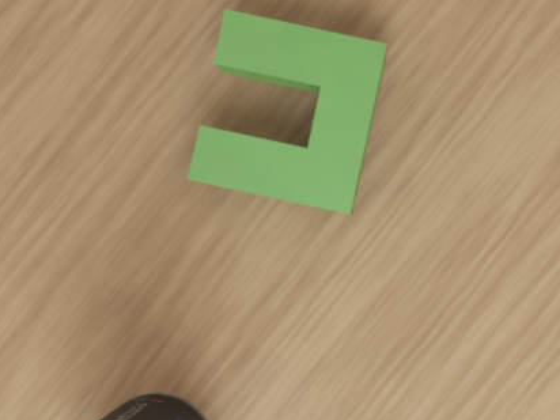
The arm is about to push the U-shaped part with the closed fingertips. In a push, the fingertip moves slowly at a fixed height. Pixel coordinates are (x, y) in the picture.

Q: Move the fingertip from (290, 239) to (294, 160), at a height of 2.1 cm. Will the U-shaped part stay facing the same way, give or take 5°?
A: Yes.
